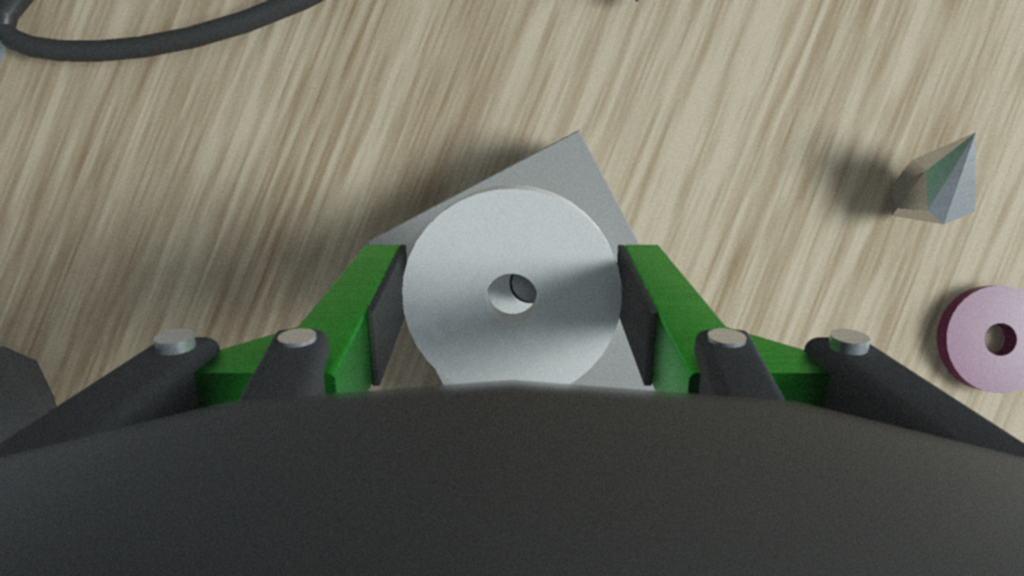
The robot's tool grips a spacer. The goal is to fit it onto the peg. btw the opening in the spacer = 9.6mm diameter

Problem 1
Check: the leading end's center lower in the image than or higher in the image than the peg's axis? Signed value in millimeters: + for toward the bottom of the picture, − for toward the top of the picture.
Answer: 1.6
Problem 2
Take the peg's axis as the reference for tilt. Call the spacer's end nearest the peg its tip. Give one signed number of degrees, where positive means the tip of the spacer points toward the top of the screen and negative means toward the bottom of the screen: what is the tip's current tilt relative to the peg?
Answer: 16
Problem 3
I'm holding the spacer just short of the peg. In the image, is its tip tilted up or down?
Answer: Up
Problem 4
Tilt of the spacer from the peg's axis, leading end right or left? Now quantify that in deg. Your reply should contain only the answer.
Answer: 1° right
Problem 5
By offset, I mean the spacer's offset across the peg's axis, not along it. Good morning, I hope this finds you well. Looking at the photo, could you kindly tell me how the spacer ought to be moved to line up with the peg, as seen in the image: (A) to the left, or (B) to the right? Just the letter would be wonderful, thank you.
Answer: B
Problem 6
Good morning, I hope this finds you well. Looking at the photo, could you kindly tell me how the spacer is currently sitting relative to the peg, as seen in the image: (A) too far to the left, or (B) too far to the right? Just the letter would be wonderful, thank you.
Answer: A
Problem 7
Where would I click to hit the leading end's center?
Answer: [512, 289]
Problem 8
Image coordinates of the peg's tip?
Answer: [532, 281]
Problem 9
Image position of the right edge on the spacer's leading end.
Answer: [617, 290]
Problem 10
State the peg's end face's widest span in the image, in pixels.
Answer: 41
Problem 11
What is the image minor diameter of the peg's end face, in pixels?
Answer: 41
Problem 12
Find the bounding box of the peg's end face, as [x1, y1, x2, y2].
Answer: [512, 261, 553, 302]
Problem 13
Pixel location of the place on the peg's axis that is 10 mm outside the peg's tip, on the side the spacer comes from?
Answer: [534, 281]
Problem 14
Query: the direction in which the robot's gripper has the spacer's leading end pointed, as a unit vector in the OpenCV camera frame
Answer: [0.02, -0.27, 0.96]
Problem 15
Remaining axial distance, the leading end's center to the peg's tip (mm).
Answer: Hard to tell from nearly end-on: probably 2 to 17 mm. A side view would settle it.
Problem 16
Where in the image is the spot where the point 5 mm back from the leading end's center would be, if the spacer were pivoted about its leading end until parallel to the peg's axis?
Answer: [512, 289]
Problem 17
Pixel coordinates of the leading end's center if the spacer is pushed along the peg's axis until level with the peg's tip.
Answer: [512, 289]
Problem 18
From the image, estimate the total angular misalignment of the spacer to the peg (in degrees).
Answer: 16
